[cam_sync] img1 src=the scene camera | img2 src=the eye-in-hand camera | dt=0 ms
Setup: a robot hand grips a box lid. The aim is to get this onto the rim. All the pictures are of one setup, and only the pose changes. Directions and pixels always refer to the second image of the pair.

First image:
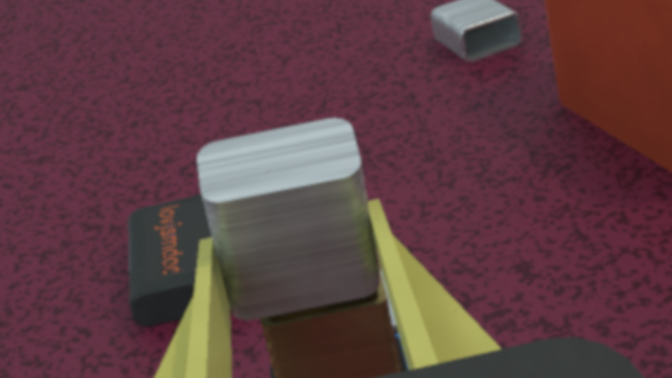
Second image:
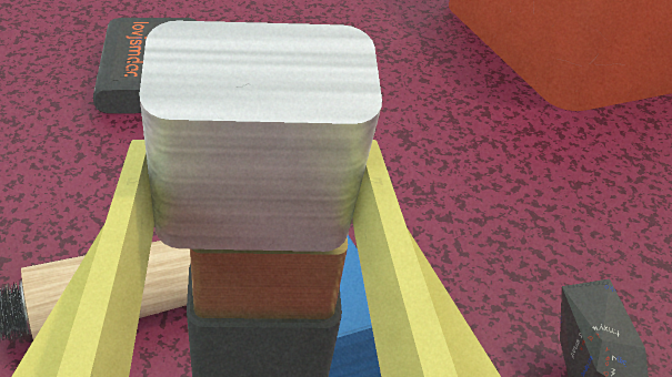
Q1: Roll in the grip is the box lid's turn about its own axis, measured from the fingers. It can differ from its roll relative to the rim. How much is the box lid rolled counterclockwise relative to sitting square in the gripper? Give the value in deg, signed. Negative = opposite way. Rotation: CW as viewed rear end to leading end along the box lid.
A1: 0
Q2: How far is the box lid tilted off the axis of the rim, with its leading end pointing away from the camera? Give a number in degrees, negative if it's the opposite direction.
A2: +3
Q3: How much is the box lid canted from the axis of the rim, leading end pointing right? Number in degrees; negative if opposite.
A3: -1
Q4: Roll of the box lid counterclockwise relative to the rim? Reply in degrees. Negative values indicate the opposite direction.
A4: 0
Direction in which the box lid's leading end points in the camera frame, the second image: [-0.03, 0.63, 0.78]

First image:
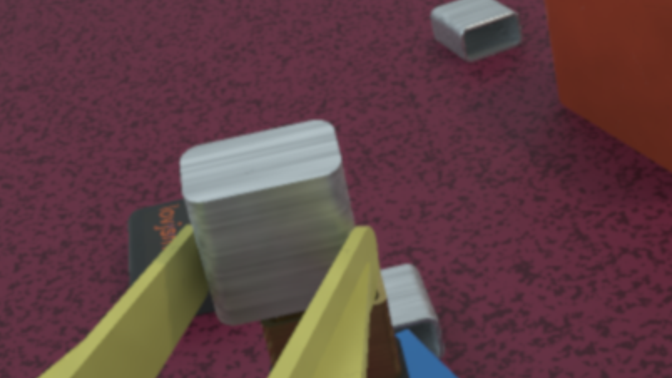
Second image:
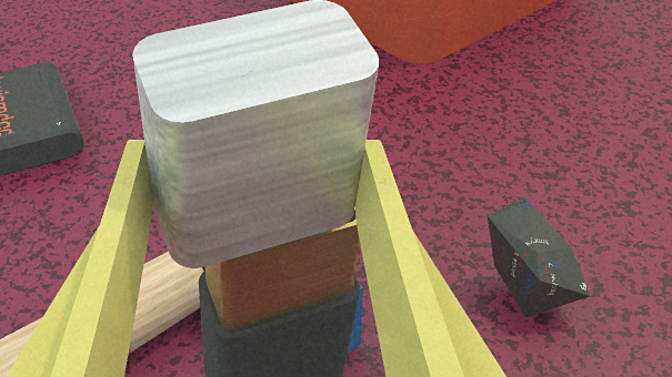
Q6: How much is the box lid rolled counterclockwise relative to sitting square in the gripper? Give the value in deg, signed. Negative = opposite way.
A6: +19
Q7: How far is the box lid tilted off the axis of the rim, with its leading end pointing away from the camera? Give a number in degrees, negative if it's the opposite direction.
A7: 0
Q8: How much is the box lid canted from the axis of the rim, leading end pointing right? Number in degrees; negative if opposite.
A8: 0
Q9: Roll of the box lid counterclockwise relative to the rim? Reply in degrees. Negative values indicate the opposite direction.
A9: 0
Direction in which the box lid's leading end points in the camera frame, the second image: [0.00, 0.69, 0.72]

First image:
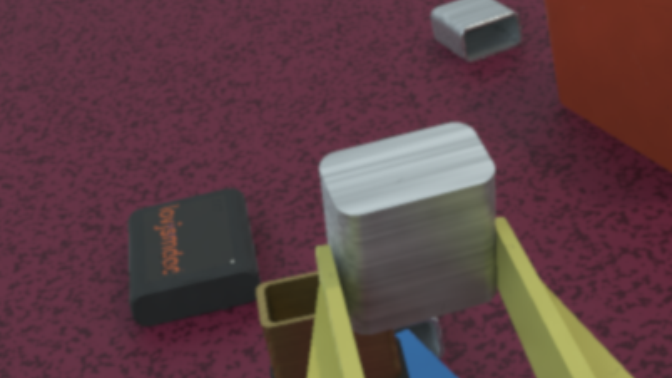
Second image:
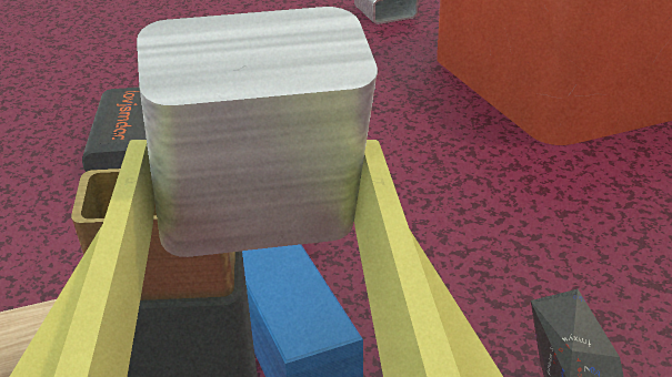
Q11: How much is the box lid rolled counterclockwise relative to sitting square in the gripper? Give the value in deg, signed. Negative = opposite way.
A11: +8
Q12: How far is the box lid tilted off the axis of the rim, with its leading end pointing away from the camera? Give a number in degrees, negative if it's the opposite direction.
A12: +5
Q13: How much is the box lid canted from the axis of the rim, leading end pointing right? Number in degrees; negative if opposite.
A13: -3
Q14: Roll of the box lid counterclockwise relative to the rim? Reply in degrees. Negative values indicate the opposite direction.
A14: +8
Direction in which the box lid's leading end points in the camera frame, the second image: [0.00, 0.71, 0.71]
